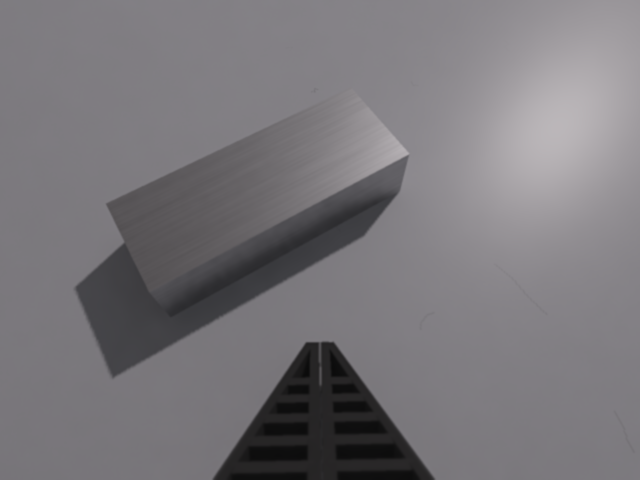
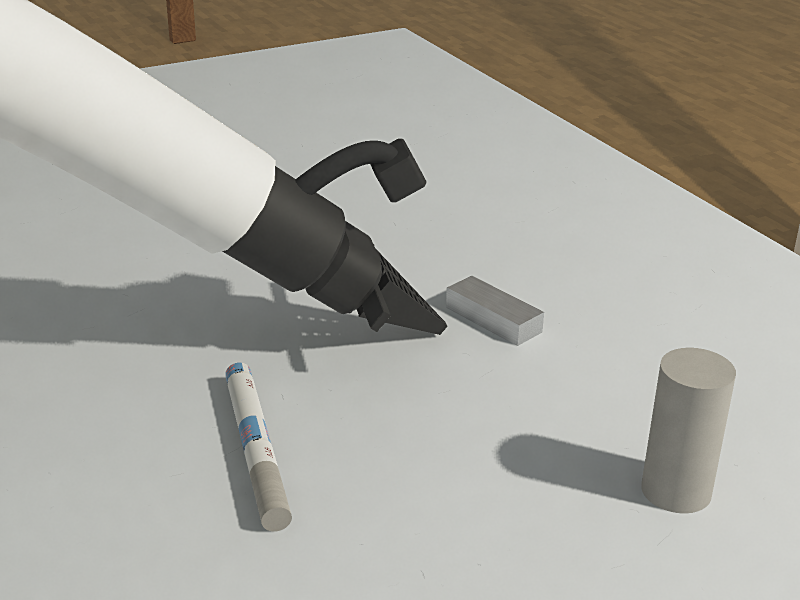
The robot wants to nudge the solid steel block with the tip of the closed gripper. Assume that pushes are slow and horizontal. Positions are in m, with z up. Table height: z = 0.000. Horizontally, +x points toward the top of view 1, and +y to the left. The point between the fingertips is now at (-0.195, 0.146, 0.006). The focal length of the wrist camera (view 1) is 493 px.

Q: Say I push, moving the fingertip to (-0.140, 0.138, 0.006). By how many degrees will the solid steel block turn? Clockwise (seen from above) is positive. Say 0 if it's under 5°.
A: -23

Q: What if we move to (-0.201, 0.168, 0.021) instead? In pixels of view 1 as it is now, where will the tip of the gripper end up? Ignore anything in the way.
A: (199, 372)

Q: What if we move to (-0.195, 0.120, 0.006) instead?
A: (442, 357)

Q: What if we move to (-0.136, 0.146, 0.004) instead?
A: (320, 146)

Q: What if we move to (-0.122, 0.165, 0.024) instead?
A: (245, 50)

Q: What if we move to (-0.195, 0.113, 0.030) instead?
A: (511, 322)
